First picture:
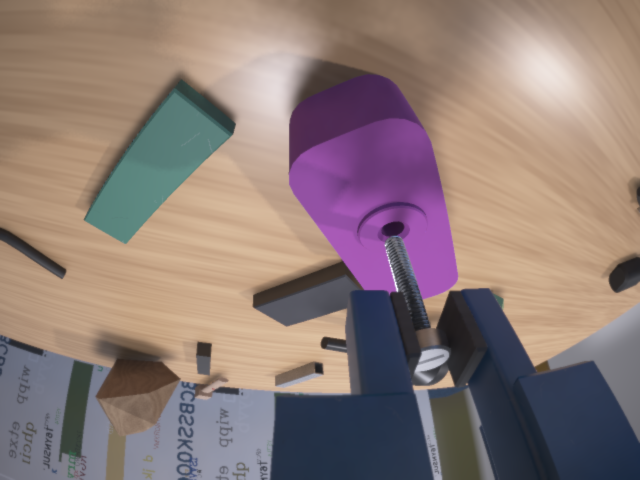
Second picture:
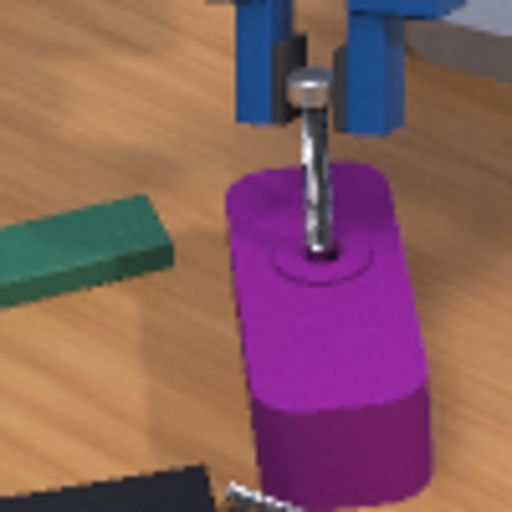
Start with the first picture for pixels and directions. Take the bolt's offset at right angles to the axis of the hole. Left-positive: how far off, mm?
0.7 mm
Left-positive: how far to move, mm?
-0.7 mm
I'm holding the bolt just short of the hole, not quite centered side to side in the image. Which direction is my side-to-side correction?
Rightward.
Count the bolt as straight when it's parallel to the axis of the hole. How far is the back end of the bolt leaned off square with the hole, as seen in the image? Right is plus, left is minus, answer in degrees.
2°
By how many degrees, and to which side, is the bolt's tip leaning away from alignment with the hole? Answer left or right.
2 degrees, left
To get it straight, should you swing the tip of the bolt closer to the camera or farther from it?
closer
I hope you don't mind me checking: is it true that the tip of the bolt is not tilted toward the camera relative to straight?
Yes
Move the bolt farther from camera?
No
